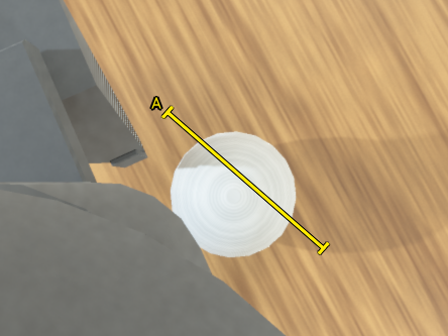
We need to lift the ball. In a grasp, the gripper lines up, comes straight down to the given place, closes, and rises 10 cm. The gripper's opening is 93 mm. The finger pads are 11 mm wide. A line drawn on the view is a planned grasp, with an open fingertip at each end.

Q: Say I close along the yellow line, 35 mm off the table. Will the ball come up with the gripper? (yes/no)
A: yes
